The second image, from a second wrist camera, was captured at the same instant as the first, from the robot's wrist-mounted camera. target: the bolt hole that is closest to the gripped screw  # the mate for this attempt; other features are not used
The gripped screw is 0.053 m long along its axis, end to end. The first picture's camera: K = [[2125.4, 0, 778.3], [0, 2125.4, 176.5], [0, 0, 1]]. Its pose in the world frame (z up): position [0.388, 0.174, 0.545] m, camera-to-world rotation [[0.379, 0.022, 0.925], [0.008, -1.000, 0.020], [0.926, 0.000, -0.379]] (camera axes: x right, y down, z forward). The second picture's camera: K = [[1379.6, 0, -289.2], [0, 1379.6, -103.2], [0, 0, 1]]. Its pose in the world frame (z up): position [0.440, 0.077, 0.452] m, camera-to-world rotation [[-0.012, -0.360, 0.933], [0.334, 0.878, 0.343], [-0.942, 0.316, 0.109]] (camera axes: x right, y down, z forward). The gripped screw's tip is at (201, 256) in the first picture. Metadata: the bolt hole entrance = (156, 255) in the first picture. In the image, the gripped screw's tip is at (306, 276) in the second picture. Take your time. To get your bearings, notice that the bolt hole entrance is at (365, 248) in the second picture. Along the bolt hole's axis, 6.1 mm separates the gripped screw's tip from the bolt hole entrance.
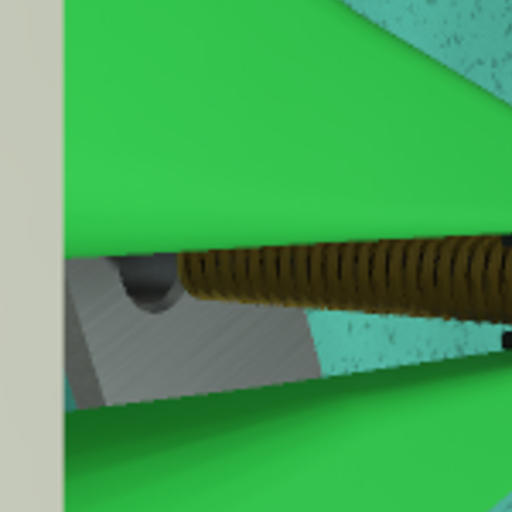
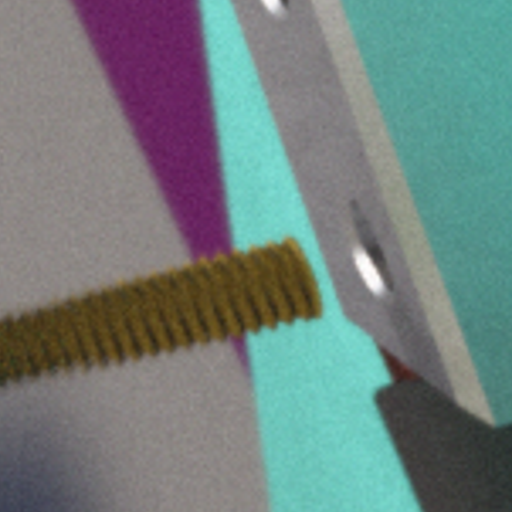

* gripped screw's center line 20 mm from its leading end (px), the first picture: (393, 270)
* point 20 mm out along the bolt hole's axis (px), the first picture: (342, 258)
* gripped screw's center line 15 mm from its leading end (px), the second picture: (145, 316)
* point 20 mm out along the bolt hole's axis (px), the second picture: (153, 309)
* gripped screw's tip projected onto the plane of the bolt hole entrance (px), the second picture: (372, 257)
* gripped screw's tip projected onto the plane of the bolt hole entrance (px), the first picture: (146, 255)
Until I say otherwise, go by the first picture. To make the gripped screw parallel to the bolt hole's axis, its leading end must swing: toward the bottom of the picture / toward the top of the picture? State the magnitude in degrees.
3 degrees down
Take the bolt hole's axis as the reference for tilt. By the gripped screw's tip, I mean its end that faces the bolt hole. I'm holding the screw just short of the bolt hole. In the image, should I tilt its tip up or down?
Down
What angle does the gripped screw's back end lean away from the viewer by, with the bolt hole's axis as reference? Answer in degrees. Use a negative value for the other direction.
0
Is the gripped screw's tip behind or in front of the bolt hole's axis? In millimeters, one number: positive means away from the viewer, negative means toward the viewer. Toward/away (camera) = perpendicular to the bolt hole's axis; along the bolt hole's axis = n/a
-1.5
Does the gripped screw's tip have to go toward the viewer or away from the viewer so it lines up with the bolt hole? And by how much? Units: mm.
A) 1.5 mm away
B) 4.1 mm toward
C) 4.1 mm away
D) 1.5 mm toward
A
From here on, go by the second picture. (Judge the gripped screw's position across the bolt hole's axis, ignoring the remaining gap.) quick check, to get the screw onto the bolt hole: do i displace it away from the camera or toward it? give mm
away from the camera, 1.1 mm
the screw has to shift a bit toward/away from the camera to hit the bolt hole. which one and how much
away, 1.1 mm
